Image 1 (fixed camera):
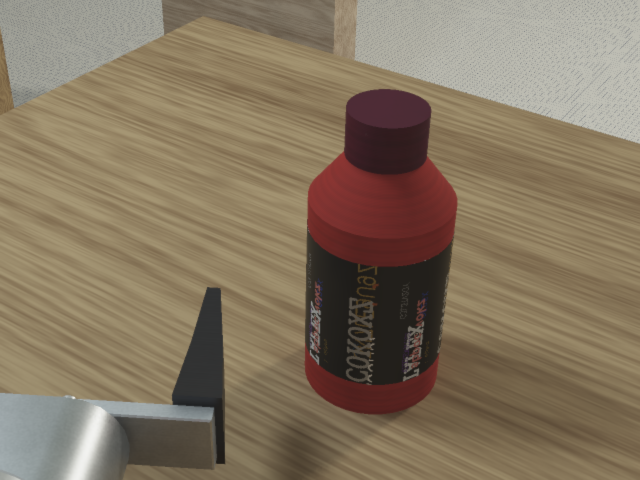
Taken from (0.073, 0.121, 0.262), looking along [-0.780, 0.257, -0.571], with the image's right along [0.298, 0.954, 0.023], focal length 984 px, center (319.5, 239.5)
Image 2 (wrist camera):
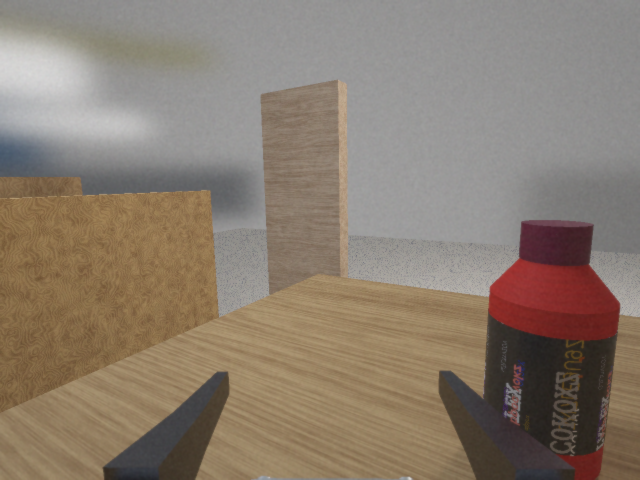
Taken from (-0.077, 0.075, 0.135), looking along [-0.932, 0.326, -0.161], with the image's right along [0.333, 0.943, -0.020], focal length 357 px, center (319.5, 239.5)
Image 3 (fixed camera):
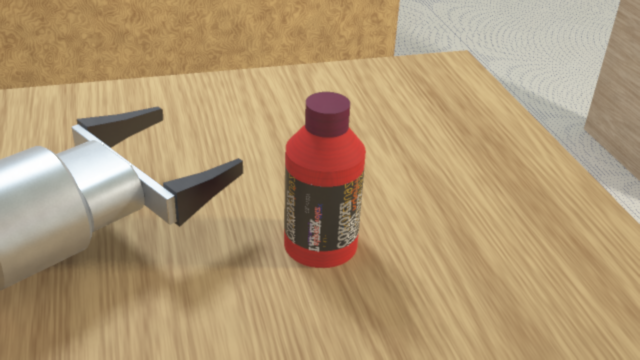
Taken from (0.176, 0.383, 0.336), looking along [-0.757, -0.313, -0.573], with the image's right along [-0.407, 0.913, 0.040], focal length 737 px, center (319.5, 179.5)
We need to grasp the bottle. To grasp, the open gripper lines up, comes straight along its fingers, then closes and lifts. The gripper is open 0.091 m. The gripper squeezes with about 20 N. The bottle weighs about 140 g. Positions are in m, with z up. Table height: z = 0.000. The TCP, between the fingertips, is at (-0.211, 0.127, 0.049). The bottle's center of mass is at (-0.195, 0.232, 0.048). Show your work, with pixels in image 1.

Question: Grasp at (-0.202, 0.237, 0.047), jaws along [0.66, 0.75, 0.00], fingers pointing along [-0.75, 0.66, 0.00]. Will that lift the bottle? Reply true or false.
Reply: Open fingertips: (273, 228) and (500, 291)
Their height above the table: 0.047 m
Way in: clear.
The fingers overlap it by 0.034 m from their tips.
Width at the pads: 0.051 m
Once gripped, the pads press on it head-on.
Weight: about 140 g
Center of mass: (377, 268)
The pads can hold that.
Answer: true
